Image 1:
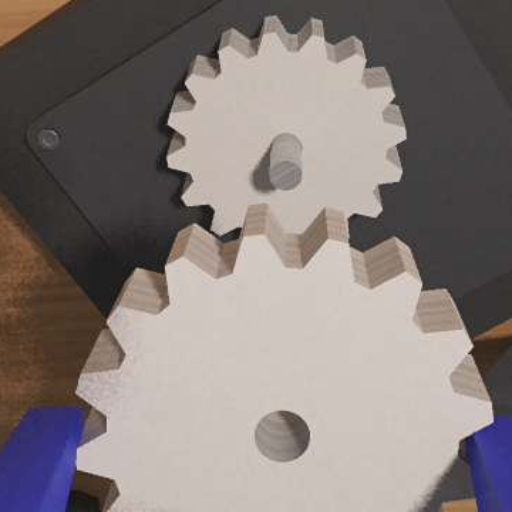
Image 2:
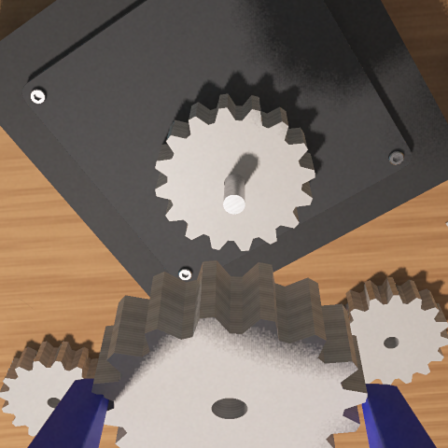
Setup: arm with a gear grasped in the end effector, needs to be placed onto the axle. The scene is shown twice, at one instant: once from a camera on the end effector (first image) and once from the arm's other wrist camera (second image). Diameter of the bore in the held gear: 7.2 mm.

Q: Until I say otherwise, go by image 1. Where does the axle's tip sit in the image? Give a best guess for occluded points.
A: (285, 175)
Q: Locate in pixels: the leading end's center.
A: (283, 385)
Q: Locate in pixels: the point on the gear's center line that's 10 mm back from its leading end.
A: (282, 421)
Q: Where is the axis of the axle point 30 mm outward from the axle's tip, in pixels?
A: (285, 246)
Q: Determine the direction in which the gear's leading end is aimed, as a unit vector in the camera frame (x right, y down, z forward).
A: [0.02, -0.16, 0.99]
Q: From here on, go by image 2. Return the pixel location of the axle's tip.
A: (234, 204)
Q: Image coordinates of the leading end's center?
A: (230, 350)
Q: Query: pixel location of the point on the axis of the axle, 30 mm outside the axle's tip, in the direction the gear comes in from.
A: (232, 258)
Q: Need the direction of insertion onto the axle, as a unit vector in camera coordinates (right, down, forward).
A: [0.00, -0.43, 0.90]
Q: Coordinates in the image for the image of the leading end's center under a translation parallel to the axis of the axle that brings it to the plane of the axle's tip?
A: (234, 200)
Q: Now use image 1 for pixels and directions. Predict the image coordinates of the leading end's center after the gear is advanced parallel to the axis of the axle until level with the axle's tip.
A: (285, 181)
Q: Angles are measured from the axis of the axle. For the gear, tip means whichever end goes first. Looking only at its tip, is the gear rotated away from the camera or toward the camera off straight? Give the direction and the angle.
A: Away from the camera, 10°
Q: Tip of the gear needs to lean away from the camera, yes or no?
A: No
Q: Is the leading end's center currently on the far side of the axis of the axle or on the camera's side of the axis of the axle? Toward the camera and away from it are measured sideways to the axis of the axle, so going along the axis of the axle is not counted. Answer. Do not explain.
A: far side
